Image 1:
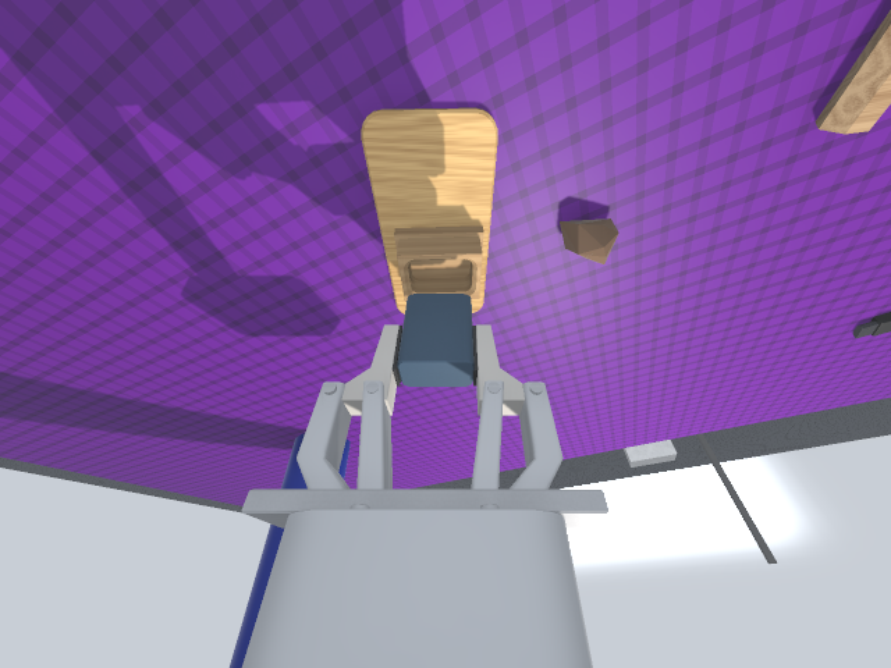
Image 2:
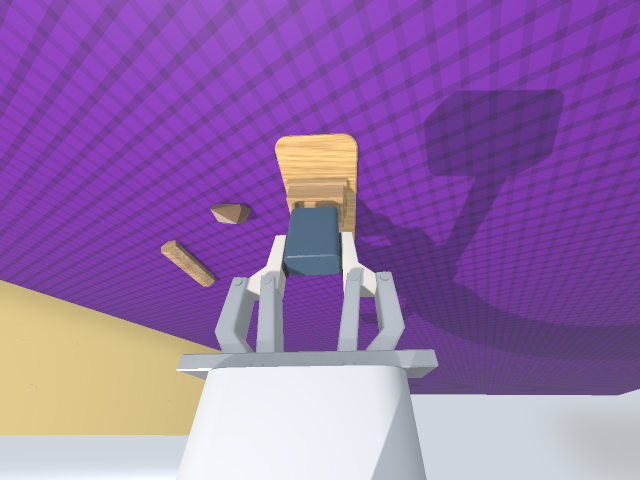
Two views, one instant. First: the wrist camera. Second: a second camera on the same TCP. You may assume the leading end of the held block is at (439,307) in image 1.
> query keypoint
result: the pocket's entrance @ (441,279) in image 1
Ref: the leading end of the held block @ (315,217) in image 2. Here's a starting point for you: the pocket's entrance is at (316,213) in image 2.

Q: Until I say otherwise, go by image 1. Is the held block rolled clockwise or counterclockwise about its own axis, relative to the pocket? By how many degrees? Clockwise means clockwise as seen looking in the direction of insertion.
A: 0.0°
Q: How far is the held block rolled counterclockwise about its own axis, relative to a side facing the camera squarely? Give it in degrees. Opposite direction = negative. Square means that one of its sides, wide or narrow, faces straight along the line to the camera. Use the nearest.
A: +4.8
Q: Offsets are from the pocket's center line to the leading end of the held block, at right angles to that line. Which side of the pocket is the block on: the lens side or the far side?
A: the far side
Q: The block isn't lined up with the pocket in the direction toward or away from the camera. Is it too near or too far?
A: Too far
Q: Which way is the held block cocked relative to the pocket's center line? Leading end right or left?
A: Right
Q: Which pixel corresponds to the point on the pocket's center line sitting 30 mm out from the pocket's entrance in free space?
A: (442,324)
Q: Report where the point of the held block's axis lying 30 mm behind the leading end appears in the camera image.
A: (437,357)
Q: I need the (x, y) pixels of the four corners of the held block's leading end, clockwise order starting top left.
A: (407,294), (470,294), (469,320), (412,320)
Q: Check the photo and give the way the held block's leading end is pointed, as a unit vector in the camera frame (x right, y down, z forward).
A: [0.00, -0.78, 0.62]
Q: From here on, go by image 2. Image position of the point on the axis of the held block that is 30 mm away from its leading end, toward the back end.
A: (313,253)
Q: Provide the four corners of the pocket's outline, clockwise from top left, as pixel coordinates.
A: (293,203), (337,202), (338,223), (298,223)
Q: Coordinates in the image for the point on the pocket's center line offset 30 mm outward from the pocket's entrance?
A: (312,246)
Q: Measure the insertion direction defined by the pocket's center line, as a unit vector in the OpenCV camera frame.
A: [0.05, -0.78, 0.62]
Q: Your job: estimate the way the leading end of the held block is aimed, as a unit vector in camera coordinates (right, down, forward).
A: [0.00, -0.78, 0.62]
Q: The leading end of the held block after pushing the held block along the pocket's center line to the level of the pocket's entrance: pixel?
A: (317,205)
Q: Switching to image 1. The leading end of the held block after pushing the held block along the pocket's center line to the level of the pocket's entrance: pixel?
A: (439,291)
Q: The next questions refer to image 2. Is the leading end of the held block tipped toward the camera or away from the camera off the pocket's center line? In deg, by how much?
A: Away, 0.9°
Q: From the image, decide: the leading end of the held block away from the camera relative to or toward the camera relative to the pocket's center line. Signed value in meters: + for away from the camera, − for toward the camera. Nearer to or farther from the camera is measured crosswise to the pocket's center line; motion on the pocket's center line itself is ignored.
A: -0.0076
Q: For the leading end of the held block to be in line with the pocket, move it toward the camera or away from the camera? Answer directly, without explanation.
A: Away
